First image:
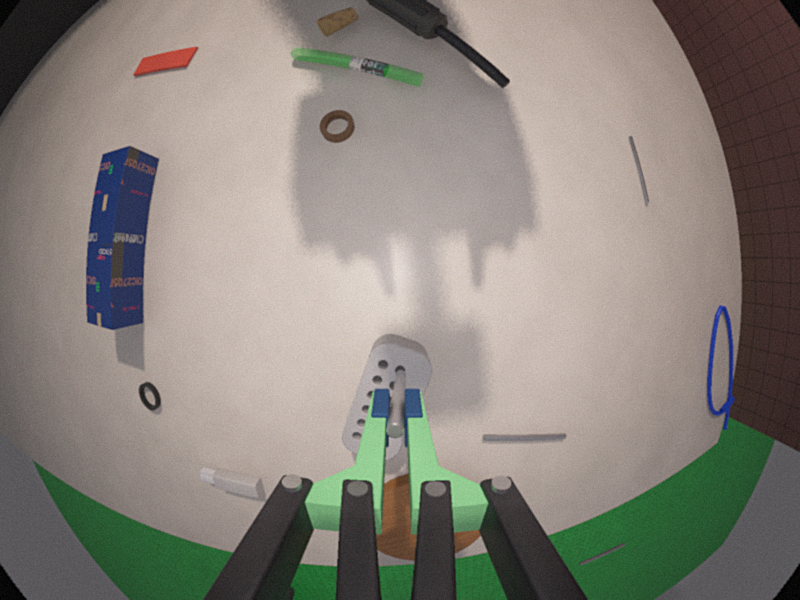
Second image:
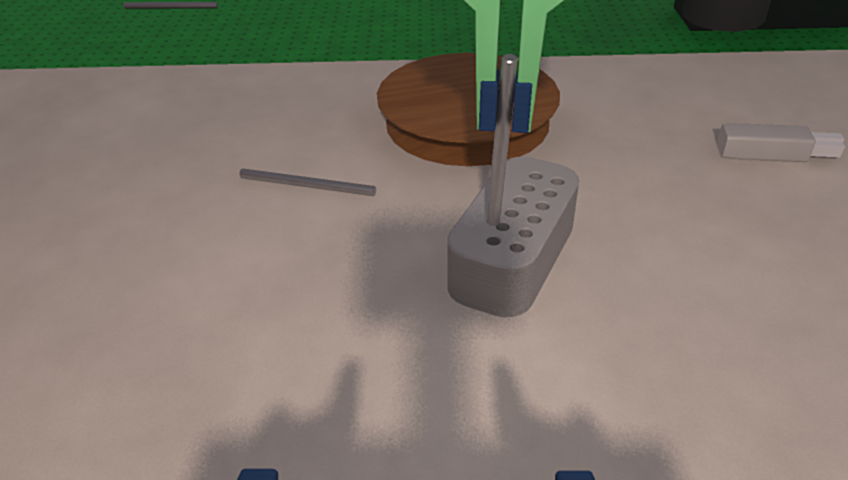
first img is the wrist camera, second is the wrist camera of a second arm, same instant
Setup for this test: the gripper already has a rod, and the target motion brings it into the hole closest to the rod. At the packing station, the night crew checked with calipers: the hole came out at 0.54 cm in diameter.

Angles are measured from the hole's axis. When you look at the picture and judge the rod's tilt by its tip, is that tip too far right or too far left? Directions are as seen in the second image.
The tip is too far left.
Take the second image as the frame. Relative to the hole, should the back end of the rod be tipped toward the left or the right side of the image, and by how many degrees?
Toward the left side, 2 degrees
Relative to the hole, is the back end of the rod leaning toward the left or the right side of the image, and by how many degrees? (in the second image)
Toward the right side, 2 degrees
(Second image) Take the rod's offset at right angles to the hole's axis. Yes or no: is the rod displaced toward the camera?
Yes
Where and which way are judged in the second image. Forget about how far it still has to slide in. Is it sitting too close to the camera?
Yes
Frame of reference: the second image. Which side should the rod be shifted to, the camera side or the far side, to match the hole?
The far side, 1.2 mm.
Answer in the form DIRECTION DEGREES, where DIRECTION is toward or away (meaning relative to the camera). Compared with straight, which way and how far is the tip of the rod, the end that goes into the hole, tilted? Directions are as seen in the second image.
away 6
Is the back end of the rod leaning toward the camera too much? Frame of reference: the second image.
Yes
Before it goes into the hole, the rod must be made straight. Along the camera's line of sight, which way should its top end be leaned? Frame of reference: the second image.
Away from the camera
